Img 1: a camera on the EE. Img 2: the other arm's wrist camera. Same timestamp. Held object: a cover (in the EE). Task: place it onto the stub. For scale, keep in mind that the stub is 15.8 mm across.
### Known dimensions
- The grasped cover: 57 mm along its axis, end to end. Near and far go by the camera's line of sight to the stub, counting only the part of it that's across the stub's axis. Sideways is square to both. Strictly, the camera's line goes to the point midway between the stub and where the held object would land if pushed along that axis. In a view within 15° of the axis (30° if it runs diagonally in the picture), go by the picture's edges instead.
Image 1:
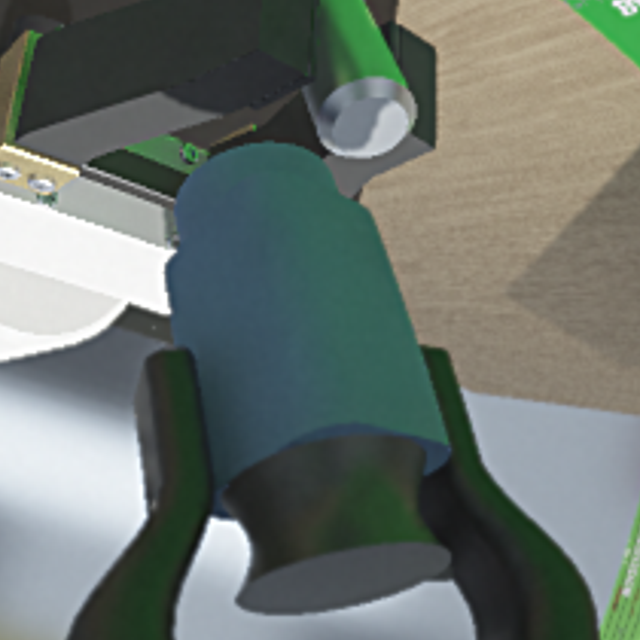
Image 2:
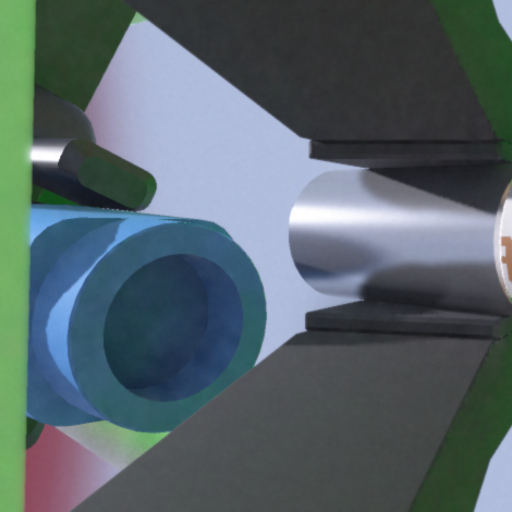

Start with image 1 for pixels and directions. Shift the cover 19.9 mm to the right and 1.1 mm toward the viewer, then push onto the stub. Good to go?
No. Tilt the cover's back end 2° toward the viewer, pivoting on its leading end. Then make that move, and push it straight on.
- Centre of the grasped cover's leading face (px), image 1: (255, 201)
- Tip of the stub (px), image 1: (370, 127)
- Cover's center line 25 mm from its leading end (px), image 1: (293, 344)
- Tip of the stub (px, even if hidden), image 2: (331, 232)
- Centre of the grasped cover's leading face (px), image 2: (177, 327)
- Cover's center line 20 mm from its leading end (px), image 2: (96, 305)
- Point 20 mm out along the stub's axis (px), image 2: (238, 229)
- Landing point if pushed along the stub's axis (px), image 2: (210, 333)
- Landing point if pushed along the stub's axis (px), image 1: (247, 170)
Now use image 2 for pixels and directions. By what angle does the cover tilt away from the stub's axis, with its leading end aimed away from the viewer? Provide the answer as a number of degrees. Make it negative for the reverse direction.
0
